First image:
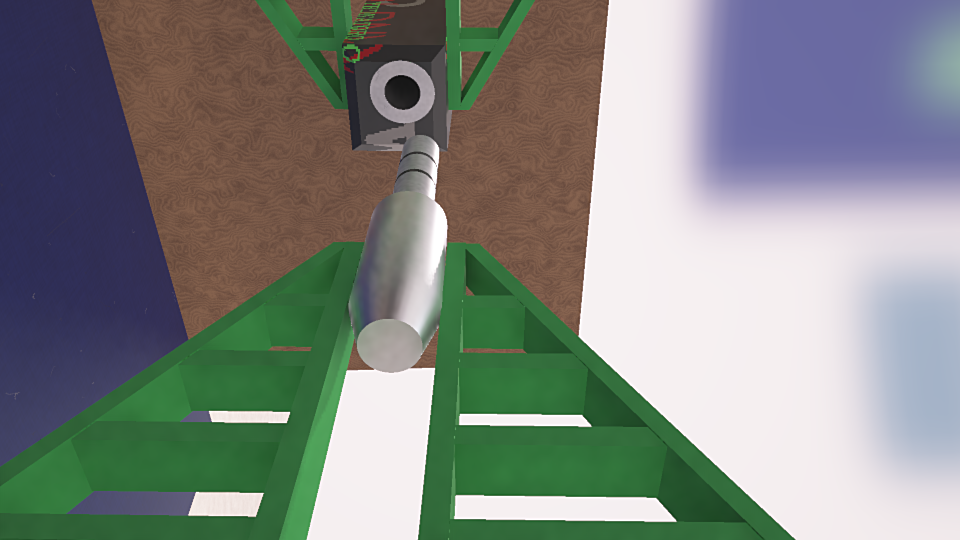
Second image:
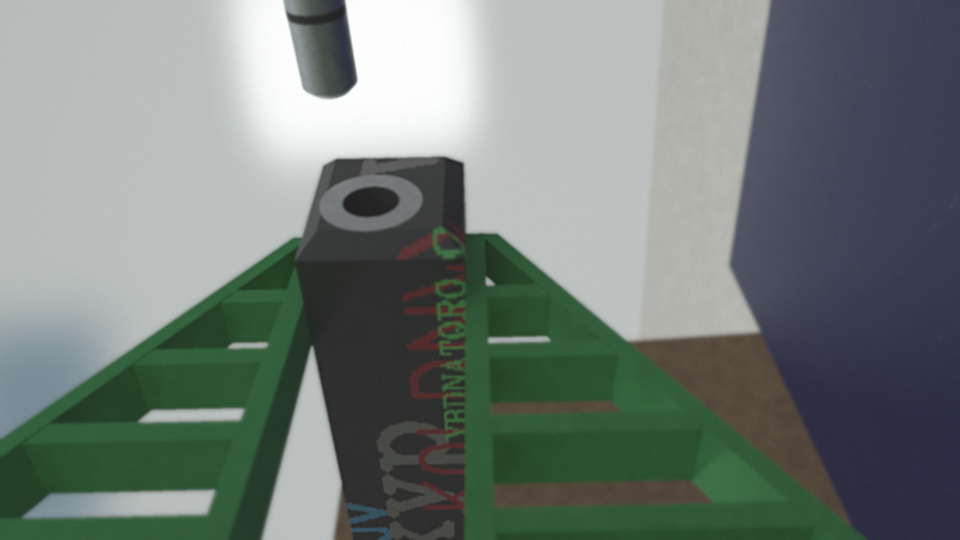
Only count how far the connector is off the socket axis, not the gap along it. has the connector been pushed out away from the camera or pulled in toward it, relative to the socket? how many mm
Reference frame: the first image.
pushed out away from the camera, 5 mm
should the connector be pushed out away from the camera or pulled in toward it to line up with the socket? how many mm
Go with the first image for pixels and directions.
pulled in toward the camera, 5 mm
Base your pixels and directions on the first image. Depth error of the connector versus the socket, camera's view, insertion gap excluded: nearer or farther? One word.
farther
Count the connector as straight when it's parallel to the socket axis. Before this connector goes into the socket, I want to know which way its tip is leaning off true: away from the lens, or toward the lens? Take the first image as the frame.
Away from the lens
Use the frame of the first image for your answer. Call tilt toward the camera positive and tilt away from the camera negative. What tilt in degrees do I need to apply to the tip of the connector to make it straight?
+4°
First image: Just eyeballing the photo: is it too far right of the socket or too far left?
It's too far right.
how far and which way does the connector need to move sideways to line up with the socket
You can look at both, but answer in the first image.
6 mm left
